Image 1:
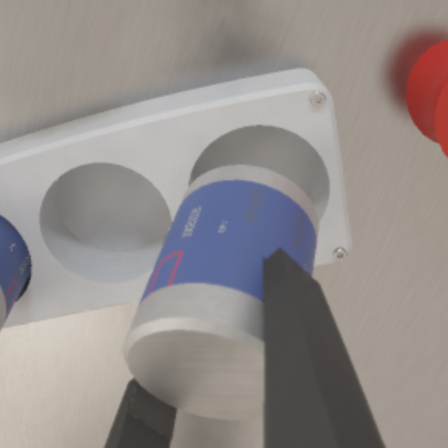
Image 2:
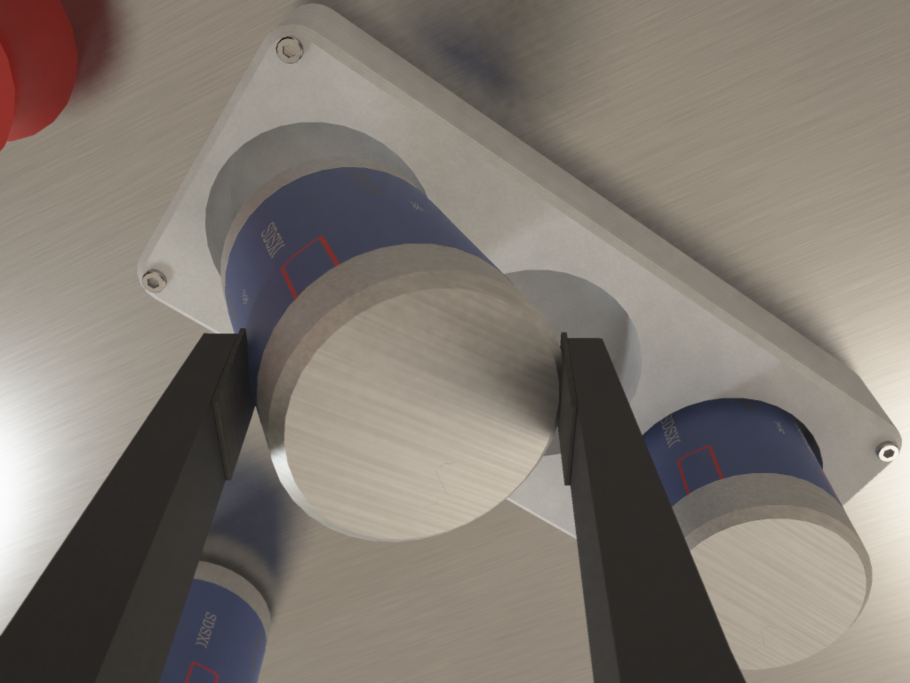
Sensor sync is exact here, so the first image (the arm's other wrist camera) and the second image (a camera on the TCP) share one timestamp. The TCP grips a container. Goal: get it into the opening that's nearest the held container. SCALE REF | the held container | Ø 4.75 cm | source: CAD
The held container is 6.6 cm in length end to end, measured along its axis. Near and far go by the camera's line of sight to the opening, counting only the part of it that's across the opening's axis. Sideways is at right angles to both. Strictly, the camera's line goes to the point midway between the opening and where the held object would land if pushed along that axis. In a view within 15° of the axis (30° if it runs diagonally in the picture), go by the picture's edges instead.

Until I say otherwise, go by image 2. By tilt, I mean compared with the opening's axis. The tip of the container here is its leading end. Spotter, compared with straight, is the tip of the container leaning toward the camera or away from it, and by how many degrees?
Away from the camera, 9°
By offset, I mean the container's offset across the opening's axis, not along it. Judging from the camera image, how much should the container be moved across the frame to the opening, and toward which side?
4.9 mm toward the left
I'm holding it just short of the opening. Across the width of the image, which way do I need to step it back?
To the left.
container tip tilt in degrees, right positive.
-18
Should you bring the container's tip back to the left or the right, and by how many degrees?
The right, 18°
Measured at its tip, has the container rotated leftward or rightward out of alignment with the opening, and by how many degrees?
Leftward, 18°
